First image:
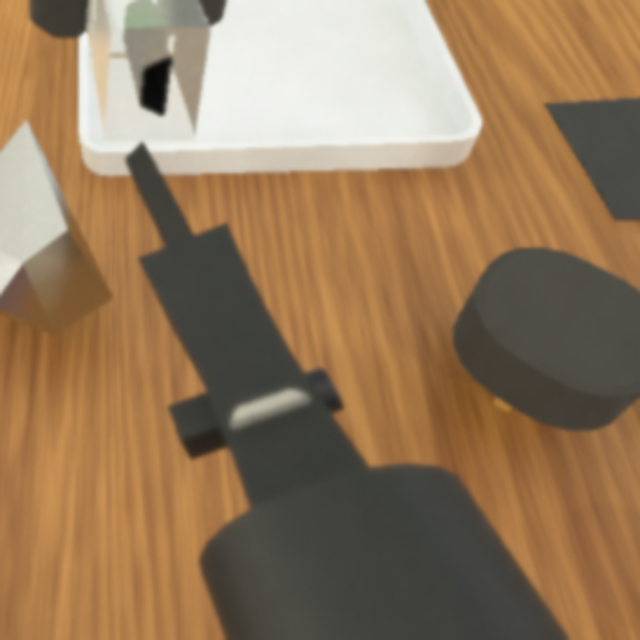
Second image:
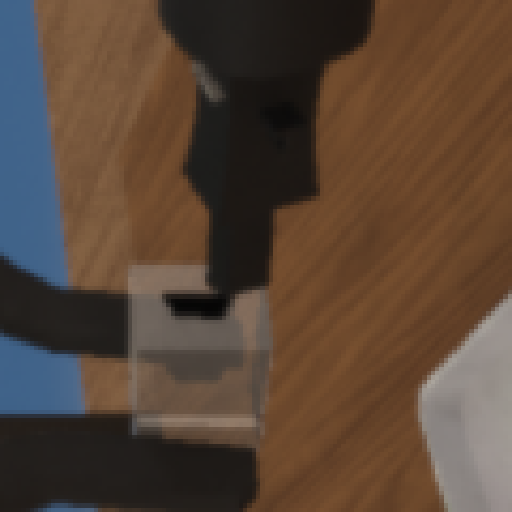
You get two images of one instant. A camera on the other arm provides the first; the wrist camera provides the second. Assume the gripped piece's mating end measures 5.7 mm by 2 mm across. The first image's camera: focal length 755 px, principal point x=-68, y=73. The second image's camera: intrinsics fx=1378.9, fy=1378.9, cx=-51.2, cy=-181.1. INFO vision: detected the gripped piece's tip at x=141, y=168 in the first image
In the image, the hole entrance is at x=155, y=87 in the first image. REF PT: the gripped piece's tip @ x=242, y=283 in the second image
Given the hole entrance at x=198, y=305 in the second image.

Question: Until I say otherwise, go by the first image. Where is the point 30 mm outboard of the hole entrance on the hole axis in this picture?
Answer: x=249, y=416
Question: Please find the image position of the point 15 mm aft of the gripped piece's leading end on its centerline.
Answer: x=222, y=326
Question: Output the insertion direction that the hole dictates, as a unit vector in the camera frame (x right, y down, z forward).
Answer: [0.09, -0.55, 0.83]
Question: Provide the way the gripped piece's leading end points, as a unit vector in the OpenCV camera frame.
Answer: [-0.11, -0.55, 0.83]
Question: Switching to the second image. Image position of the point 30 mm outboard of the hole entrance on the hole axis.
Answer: x=209, y=90
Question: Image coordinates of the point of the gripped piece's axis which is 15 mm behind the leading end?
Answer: x=252, y=146
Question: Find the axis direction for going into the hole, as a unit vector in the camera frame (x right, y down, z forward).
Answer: [0.09, 0.74, 0.66]
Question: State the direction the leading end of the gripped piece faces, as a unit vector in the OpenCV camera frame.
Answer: [0.06, 0.86, 0.51]
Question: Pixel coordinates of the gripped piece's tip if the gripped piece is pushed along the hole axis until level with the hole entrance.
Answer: x=238, y=325
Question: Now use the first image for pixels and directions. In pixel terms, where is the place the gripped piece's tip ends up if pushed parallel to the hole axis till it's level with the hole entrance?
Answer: x=130, y=117
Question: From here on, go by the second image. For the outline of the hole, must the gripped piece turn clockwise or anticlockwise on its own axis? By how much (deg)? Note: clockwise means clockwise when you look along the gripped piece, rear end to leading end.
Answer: 22.0 degrees clockwise
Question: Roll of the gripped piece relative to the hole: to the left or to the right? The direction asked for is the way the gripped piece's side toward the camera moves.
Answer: Right
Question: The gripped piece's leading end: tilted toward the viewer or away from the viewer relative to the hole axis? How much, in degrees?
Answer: 11.1 degrees toward
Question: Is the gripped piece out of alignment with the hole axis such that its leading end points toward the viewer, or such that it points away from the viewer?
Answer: Toward
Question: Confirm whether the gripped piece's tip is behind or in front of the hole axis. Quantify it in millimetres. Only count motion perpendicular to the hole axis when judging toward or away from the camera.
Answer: 1.3 mm in front
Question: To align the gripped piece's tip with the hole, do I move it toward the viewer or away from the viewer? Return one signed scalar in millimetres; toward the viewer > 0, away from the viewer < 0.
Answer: -1.3
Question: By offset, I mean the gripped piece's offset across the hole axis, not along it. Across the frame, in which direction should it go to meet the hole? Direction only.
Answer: left
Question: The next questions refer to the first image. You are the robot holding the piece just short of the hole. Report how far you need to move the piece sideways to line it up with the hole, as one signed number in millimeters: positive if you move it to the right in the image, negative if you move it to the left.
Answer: +2.6 mm
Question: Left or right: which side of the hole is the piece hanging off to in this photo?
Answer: left
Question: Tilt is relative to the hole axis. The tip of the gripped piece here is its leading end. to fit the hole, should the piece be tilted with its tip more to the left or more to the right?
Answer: right
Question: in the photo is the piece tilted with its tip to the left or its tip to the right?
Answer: left
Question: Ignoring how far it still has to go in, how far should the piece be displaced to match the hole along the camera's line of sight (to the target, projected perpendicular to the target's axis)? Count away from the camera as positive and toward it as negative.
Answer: -2.5 mm
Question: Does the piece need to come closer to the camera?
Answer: Yes.
